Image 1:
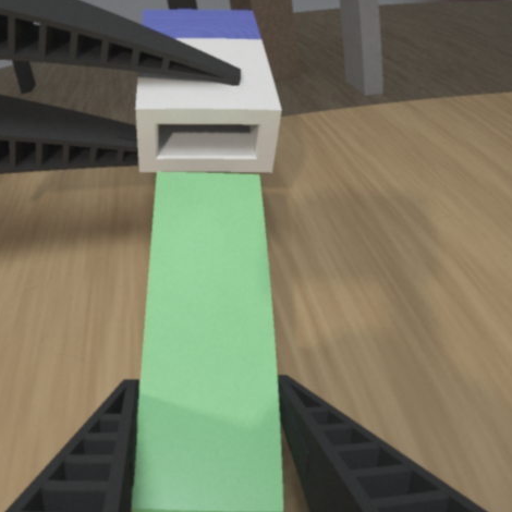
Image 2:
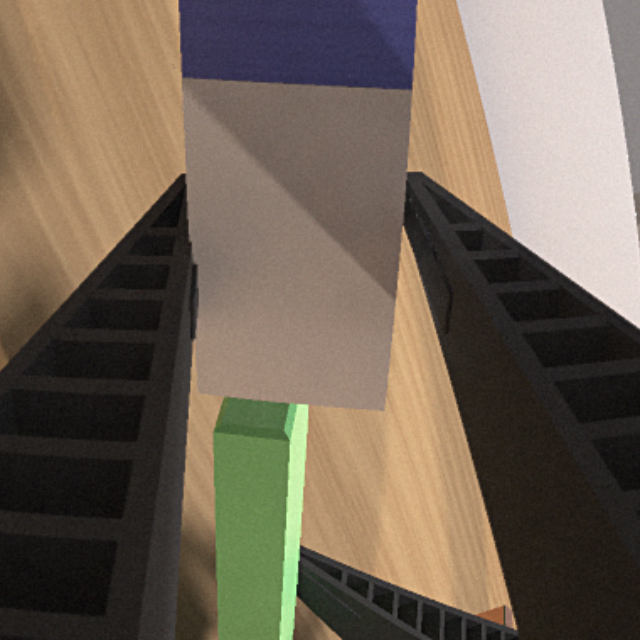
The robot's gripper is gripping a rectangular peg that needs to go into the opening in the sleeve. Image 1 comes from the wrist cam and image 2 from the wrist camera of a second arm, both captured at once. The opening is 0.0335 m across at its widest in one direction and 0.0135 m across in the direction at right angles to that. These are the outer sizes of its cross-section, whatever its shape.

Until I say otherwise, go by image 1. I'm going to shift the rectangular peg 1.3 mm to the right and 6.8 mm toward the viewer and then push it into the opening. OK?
No. Swing the rectangular peg's tail end 2° to the right, pivoting on its tip. Then make that move, and guide it straight in.
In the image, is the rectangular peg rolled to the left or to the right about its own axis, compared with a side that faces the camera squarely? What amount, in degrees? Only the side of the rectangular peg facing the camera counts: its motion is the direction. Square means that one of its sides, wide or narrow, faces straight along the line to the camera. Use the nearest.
Right, 3°
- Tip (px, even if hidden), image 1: x=207, y=184
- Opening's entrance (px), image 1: x=207, y=141
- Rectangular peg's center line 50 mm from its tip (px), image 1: x=208, y=311
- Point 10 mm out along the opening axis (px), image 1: x=209, y=160
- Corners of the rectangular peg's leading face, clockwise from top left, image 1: x=161, y=172, x=254, y=175, x=251, y=197, x=161, y=194
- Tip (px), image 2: x=267, y=369
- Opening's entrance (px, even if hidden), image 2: x=309, y=307
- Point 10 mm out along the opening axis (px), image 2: x=307, y=352
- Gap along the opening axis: 14.4 mm
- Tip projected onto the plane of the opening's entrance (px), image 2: x=267, y=305
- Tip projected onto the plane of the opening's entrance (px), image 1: x=205, y=157
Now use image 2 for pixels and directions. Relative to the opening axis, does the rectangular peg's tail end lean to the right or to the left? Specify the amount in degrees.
Left, 1°
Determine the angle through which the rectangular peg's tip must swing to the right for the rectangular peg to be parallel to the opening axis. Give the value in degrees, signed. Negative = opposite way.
-1
